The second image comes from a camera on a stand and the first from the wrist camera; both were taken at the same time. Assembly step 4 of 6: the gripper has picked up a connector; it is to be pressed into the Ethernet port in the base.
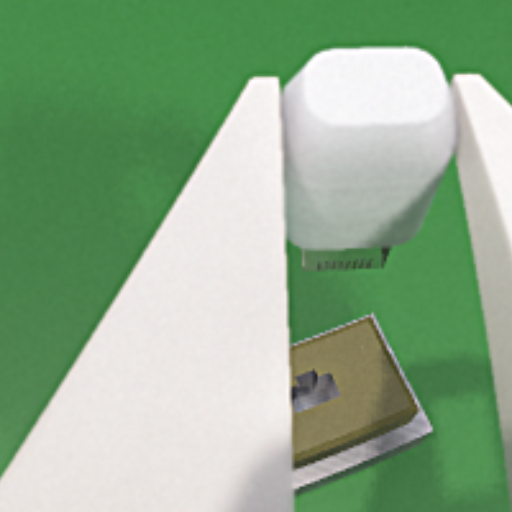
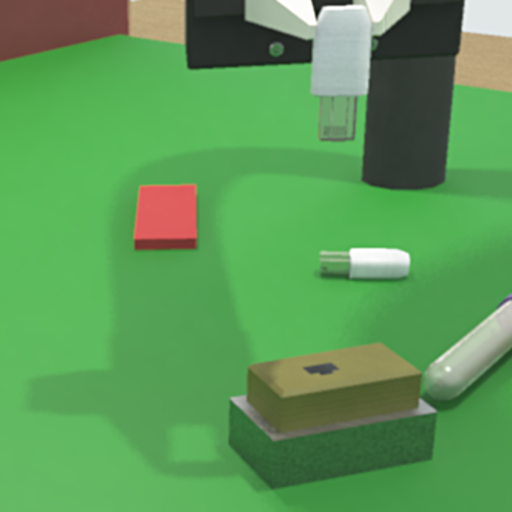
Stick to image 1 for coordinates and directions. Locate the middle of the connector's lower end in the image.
(341, 249)
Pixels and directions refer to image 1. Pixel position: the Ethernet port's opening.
(313, 392)
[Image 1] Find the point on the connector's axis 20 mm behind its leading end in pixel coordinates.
(354, 190)
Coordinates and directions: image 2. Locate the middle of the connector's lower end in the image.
(336, 139)
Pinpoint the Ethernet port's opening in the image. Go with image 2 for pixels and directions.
(320, 368)
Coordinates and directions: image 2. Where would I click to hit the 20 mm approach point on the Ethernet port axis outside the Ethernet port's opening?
(323, 318)
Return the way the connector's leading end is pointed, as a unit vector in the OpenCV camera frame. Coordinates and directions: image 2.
[0.04, 0.93, 0.37]
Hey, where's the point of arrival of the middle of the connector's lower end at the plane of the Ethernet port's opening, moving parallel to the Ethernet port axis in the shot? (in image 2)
(322, 366)
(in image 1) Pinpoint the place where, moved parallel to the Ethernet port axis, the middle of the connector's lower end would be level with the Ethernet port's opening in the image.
(310, 397)
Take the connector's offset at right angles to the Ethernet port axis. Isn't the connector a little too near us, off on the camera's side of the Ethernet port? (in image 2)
No
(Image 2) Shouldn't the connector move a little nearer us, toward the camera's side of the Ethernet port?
Yes
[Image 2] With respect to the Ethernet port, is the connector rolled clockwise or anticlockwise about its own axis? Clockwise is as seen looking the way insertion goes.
Clockwise
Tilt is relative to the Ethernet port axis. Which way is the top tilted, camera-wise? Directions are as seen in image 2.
Away from the camera.
